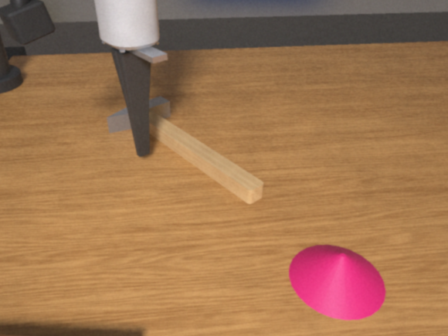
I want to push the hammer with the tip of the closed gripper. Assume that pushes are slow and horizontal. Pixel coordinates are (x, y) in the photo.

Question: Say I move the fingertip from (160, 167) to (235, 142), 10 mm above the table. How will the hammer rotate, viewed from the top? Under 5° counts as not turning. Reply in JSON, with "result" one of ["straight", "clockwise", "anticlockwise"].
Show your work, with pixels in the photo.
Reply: In the photo, it goes mostly right.
The center of mass is at (149, 117).
The push's line passes below the center of mass.
Pushing right, below the center of mass, turns it counterclockwise.
Answer: {"result": "anticlockwise"}
